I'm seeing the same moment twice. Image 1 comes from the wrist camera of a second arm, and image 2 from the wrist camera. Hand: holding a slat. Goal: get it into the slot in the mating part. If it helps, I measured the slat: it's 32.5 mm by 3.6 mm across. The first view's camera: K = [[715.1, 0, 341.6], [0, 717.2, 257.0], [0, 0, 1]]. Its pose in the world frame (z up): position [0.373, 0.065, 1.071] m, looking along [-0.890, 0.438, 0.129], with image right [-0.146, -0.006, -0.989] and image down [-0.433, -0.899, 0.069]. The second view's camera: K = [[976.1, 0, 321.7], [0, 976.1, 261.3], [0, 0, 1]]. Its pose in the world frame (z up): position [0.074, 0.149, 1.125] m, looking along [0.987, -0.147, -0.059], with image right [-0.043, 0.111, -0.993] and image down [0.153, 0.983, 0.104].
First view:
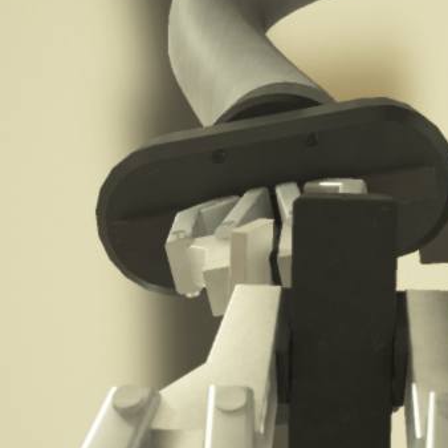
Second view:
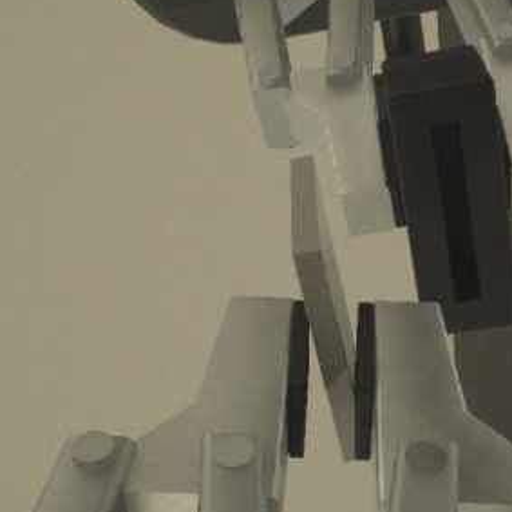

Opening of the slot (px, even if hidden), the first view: (343, 308)
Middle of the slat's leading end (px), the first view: (236, 306)
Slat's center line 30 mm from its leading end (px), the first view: (259, 284)
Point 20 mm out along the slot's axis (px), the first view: (343, 291)
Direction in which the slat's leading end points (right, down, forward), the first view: [-0.06, 0.13, -0.99]
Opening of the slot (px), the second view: (457, 215)
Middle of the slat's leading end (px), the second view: (322, 248)
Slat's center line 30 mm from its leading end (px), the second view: (330, 336)
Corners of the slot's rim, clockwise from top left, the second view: (430, 125), (459, 121), (481, 298), (455, 302)
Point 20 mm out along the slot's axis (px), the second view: (471, 265)
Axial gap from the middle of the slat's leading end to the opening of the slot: 9.2 mm
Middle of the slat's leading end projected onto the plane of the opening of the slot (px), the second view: (323, 226)
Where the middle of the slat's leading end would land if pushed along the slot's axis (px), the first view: (229, 315)
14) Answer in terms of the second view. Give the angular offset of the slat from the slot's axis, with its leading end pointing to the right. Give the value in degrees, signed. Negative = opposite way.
-3
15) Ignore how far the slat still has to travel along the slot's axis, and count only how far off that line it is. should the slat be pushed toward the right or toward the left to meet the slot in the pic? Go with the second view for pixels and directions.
toward the right
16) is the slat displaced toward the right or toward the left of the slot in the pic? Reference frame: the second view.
toward the left
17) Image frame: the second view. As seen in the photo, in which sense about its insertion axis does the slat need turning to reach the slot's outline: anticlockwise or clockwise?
clockwise
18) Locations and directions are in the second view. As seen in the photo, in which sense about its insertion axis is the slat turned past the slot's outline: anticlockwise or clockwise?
anticlockwise
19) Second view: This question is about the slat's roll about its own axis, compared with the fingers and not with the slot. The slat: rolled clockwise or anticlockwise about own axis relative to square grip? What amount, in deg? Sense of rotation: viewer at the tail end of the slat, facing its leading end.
Anticlockwise, 13 degrees
